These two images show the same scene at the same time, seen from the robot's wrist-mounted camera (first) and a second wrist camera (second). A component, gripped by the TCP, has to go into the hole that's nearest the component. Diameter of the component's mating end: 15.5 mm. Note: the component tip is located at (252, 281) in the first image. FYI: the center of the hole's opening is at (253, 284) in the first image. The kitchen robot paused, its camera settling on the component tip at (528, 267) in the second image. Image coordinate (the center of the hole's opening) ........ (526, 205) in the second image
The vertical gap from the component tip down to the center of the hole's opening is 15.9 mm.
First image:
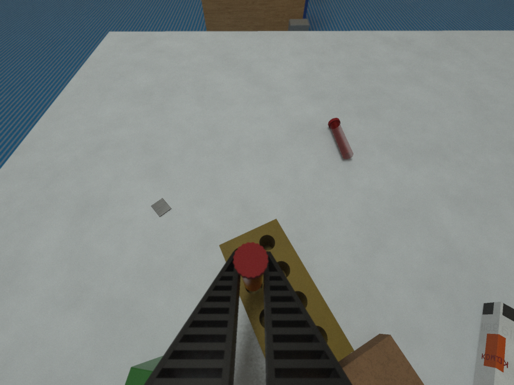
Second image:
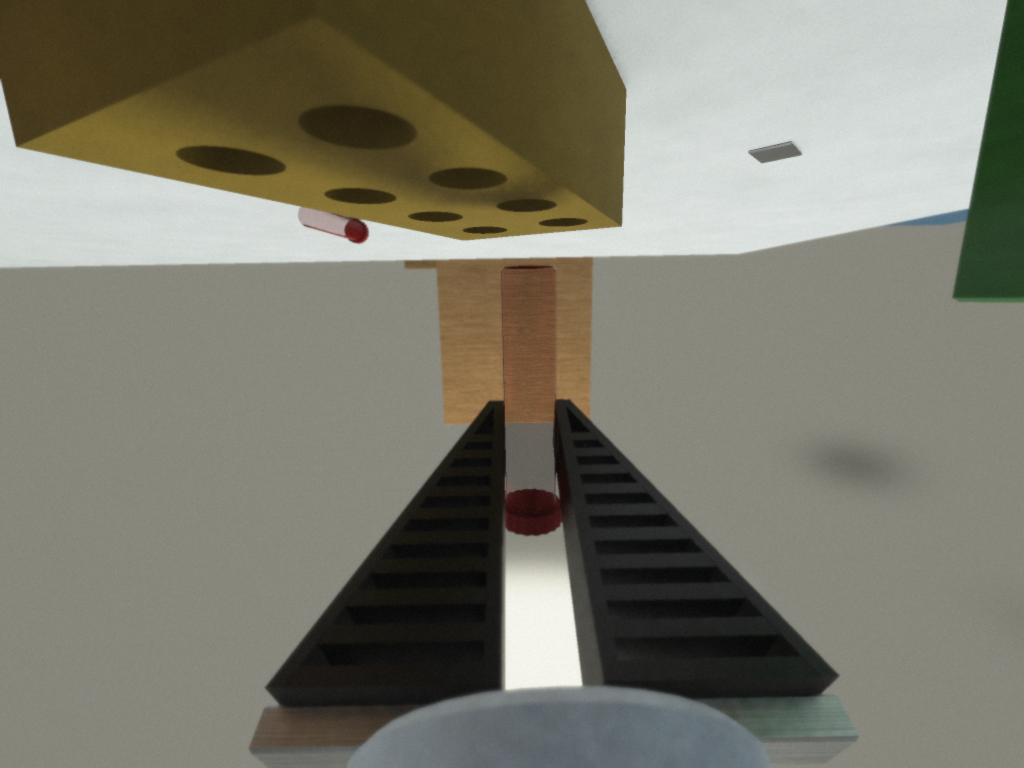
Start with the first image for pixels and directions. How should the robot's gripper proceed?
It's lined up and straight, so push it straight in.
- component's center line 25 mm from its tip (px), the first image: (252, 276)
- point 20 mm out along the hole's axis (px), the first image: (253, 280)
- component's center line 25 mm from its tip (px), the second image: (529, 357)
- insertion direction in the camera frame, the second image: [-0.02, -0.98, -0.20]
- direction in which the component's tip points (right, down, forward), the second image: [-0.02, -0.98, -0.20]
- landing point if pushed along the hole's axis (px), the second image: (527, 205)
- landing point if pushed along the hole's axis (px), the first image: (253, 284)
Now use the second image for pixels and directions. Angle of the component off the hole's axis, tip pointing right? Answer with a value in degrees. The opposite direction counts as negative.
0
